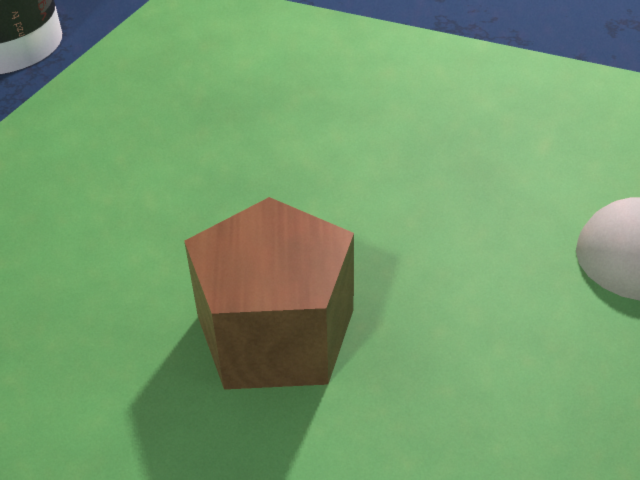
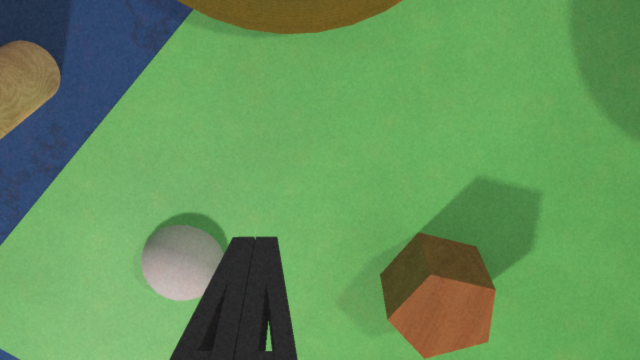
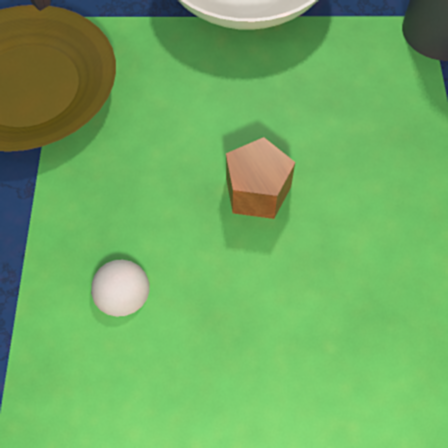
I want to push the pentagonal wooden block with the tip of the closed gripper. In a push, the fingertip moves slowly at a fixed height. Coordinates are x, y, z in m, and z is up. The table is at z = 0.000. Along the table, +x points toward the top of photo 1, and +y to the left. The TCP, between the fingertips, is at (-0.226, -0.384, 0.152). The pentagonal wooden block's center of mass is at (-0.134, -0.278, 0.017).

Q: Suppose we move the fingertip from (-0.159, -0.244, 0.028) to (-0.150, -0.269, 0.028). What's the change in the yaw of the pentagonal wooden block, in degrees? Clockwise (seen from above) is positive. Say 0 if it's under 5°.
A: -10
